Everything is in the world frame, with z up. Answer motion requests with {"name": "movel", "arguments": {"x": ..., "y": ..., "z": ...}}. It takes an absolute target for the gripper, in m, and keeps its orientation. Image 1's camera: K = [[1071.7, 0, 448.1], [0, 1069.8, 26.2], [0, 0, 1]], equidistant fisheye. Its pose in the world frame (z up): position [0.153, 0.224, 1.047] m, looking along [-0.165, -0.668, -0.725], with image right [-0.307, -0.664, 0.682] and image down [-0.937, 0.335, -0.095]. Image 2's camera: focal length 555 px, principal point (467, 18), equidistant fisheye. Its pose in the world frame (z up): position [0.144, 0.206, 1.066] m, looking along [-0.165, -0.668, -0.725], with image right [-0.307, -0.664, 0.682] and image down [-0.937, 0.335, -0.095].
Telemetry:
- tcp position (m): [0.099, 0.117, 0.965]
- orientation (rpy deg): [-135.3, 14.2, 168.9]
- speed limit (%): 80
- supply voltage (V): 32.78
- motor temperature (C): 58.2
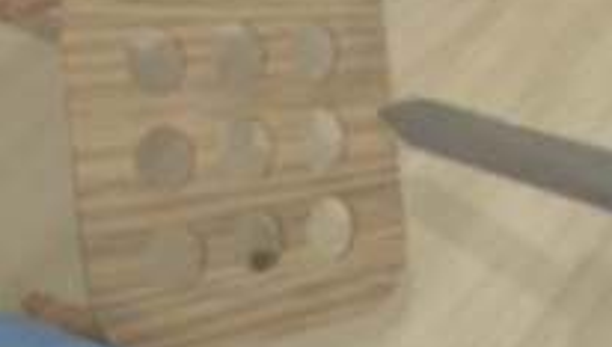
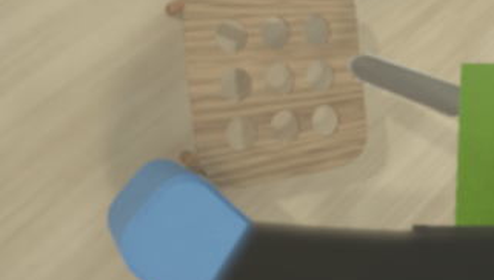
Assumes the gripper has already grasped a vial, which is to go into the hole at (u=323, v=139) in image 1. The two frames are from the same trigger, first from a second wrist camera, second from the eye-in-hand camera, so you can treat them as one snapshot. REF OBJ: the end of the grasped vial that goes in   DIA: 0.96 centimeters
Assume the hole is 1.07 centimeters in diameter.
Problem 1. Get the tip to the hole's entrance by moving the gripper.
{"name": "movel", "arguments": {"x": 0.097, "y": 0.125, "z": 0.958}}
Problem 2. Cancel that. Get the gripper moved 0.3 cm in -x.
{"name": "movel", "arguments": {"x": 0.096, "y": 0.117, "z": 0.965}}
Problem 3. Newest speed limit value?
80%
